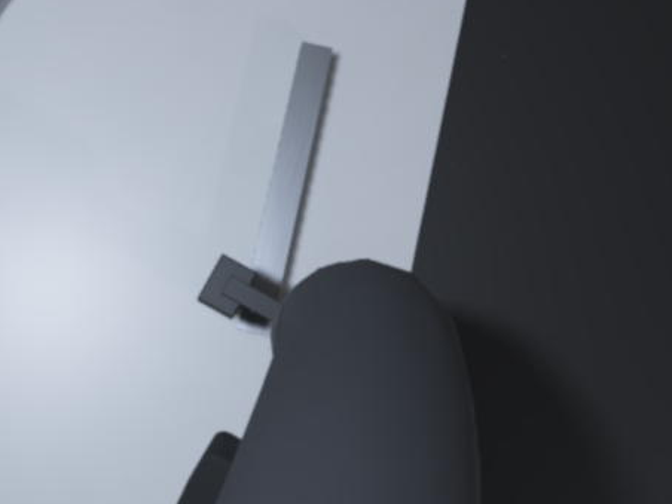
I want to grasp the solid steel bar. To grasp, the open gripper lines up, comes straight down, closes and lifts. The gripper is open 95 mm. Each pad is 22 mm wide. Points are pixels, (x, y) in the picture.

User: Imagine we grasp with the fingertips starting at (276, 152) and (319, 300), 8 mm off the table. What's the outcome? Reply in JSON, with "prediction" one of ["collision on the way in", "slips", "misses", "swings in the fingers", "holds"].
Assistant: {"prediction": "collision on the way in"}
